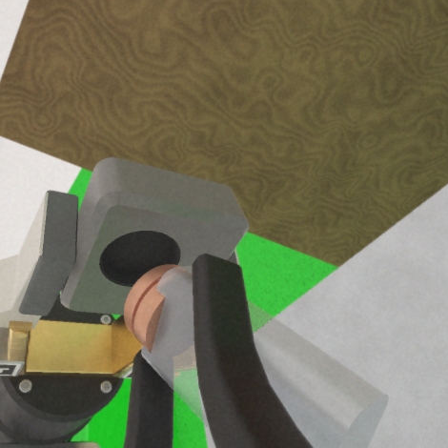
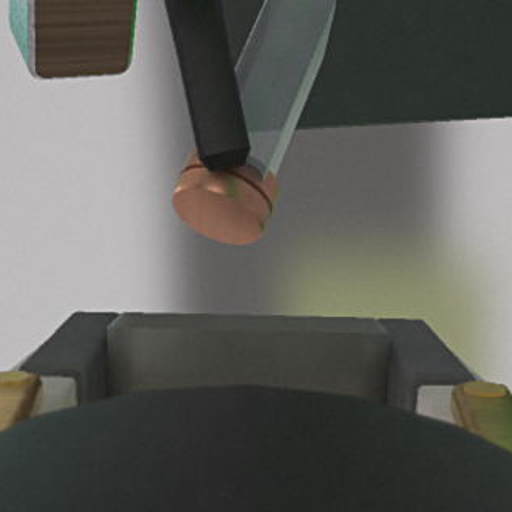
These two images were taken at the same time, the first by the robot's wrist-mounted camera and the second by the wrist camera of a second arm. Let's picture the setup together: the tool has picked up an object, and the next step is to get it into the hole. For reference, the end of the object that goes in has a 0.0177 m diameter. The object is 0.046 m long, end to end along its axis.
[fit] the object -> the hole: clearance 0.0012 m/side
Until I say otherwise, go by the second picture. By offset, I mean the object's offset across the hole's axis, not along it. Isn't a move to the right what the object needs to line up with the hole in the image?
Yes
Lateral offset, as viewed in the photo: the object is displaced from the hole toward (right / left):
Left
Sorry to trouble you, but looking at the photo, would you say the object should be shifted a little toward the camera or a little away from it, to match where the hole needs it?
toward
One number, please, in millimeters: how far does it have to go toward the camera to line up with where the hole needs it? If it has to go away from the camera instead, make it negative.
+6 mm
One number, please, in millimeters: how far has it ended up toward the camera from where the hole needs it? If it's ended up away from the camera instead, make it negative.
-6 mm
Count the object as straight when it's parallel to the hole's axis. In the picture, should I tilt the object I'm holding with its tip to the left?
No
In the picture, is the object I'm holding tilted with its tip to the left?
Yes
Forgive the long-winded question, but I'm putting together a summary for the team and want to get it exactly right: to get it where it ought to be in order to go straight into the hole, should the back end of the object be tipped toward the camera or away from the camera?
Toward
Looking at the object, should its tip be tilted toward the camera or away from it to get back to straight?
away
